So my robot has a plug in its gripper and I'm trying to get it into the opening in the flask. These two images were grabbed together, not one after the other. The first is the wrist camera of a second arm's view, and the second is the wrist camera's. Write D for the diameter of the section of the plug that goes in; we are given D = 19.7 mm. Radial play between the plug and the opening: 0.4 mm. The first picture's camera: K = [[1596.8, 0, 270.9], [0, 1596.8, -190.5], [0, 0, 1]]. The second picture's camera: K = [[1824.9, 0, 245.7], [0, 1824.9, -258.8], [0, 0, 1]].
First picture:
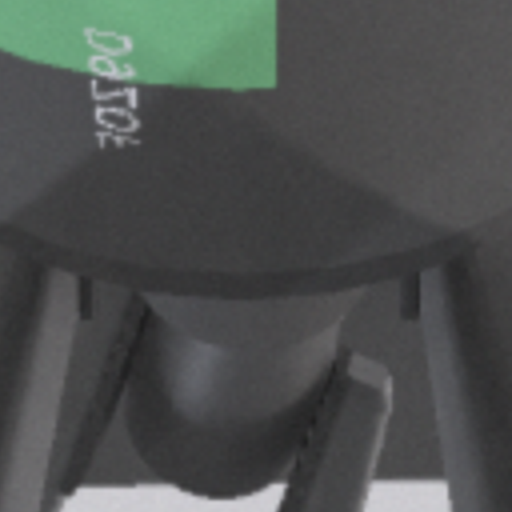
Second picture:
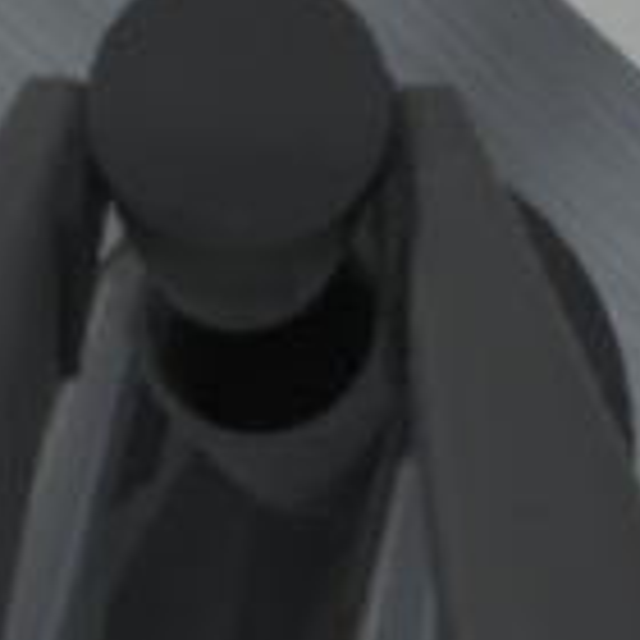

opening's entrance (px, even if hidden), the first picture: [252, 237]
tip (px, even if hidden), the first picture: [266, 265]
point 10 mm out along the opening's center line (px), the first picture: [253, 296]
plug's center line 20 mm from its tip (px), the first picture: [233, 359]
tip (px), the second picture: [240, 229]
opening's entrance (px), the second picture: [261, 311]
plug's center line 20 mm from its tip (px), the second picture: [239, 150]
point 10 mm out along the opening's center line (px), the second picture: [239, 279]
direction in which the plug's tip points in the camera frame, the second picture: [0.00, 0.52, 0.86]
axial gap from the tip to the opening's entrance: 10.6 mm
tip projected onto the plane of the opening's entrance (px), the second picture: [263, 266]
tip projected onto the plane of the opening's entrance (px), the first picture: [266, 202]
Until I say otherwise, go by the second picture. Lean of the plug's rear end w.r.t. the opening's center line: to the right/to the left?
right
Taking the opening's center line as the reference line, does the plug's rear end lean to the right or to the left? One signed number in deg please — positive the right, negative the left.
11
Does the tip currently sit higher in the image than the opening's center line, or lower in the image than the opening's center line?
higher
